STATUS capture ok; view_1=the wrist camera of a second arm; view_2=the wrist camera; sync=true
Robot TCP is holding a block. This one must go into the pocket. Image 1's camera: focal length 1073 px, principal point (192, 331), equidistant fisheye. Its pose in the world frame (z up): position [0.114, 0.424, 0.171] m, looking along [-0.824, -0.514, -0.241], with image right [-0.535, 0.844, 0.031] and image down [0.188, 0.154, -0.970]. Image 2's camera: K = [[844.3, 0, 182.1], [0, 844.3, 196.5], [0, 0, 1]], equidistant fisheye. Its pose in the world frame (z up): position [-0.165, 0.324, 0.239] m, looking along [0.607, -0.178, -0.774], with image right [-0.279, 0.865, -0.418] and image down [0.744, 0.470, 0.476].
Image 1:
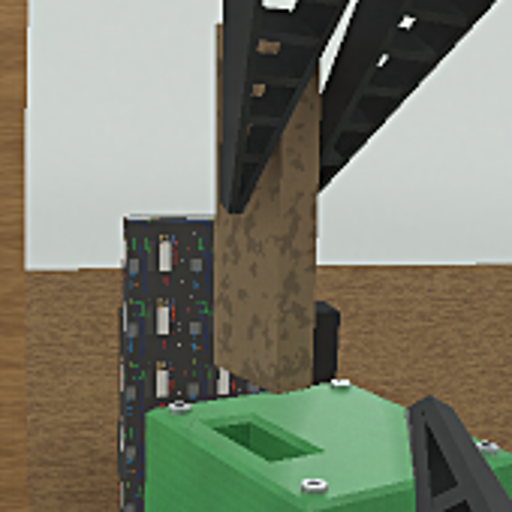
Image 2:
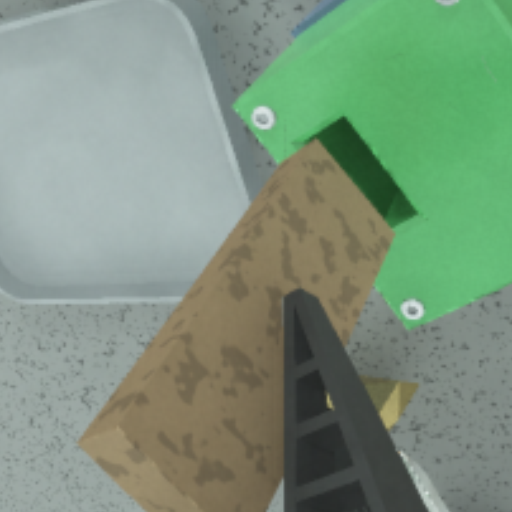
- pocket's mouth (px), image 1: (260, 436)
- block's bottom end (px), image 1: (261, 376)
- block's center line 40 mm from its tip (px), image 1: (264, 188)
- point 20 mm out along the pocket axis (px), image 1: (265, 344)
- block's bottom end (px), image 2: (339, 197)
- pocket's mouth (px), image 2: (359, 181)
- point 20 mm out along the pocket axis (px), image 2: (332, 232)
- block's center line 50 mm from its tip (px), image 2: (234, 377)
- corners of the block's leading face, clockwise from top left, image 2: (281, 161), (316, 137), (395, 233), (359, 252)
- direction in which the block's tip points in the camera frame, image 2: [0.43, -0.51, 0.74]
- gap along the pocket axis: 12.3 mm
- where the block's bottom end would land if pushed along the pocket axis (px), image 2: (355, 167)
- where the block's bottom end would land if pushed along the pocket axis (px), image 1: (258, 431)
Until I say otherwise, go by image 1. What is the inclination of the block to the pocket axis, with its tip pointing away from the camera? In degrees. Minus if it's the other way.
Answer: +2
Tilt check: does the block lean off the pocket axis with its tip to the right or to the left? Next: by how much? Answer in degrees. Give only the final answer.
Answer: right, 1°
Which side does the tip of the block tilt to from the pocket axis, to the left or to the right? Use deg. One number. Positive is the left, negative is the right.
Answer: -1
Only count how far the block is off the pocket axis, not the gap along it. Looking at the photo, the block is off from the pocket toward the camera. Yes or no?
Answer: No
